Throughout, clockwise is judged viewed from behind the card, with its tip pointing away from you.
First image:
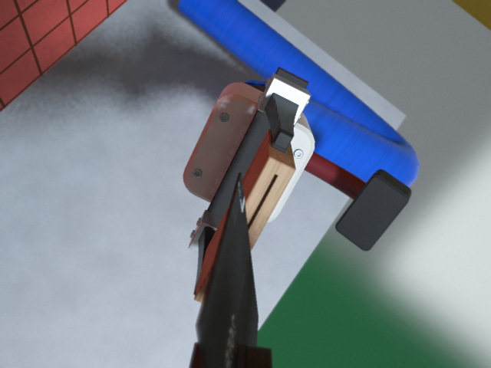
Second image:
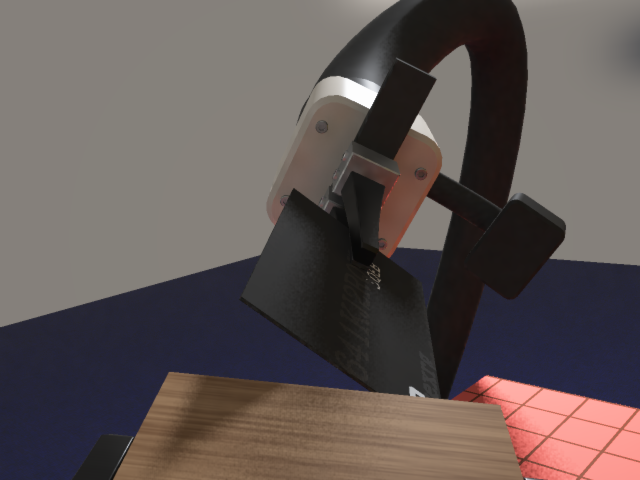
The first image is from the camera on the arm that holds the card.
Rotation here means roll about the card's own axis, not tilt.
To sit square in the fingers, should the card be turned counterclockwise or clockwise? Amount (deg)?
11 deg clockwise
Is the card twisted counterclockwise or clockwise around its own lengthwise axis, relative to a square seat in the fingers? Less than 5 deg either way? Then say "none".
Counterclockwise
